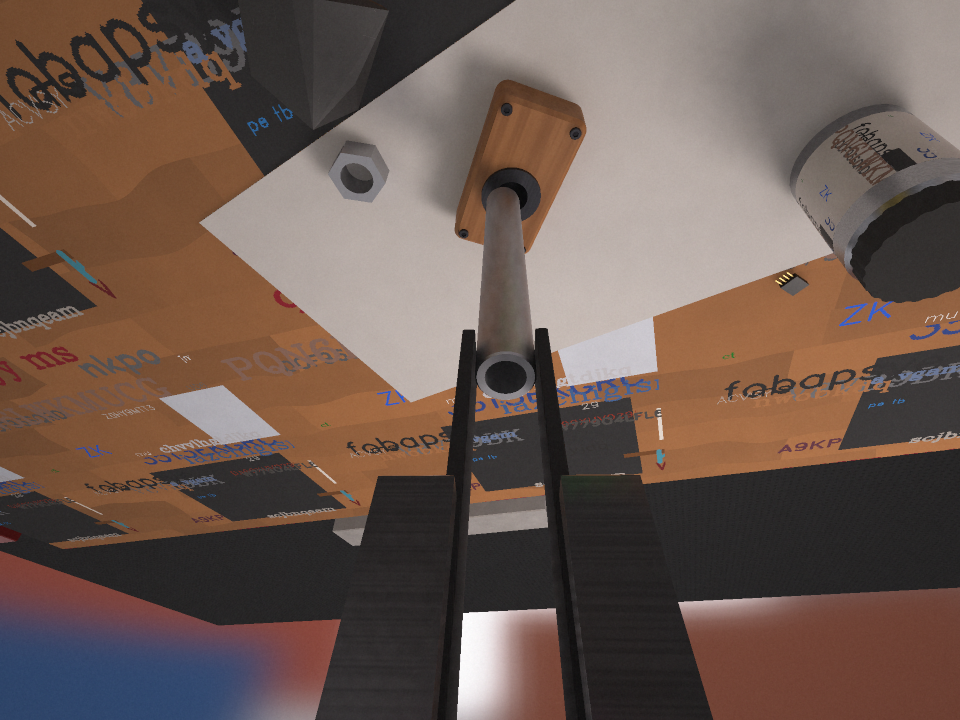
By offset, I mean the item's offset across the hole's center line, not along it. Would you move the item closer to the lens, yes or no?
No
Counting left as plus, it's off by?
4.1 mm
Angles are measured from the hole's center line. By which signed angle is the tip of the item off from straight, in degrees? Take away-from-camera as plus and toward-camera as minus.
+13.0°
